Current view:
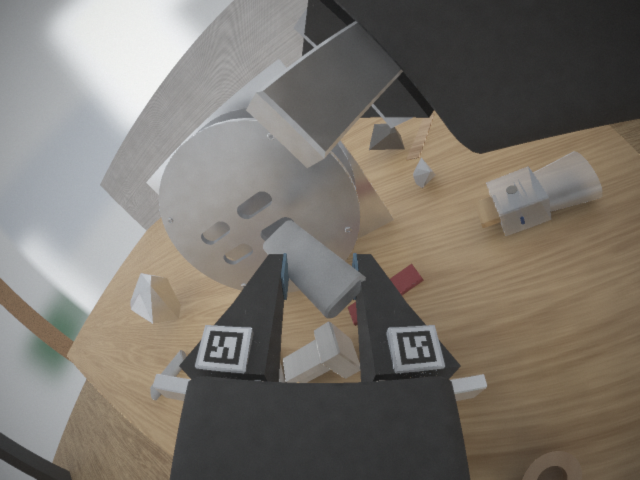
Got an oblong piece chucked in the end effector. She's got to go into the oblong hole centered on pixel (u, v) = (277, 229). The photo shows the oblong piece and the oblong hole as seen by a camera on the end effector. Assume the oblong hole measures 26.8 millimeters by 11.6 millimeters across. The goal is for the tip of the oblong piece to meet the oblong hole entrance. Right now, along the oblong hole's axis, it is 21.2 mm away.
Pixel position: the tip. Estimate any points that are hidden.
[278, 235]
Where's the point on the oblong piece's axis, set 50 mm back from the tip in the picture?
[325, 279]
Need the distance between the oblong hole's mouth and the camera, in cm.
19.3 cm
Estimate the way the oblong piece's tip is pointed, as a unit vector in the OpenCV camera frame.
[-0.53, -0.40, 0.74]
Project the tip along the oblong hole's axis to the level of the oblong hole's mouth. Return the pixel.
[282, 215]
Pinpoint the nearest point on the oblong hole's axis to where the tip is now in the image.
[272, 250]
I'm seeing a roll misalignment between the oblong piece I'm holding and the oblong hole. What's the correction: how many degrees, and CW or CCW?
5° CCW
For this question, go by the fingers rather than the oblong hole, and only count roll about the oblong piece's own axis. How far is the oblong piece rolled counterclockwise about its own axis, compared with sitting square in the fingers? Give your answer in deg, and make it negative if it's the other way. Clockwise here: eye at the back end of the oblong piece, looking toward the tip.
33
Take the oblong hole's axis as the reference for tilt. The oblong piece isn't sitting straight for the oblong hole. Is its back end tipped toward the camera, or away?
Toward
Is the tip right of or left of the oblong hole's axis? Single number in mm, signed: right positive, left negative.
1.3
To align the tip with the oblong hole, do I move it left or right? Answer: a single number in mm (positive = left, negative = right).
1.3
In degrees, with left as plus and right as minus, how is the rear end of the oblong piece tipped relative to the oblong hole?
-29°
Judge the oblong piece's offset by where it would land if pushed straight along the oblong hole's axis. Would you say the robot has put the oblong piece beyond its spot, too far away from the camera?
No
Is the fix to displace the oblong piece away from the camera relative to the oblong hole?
Yes
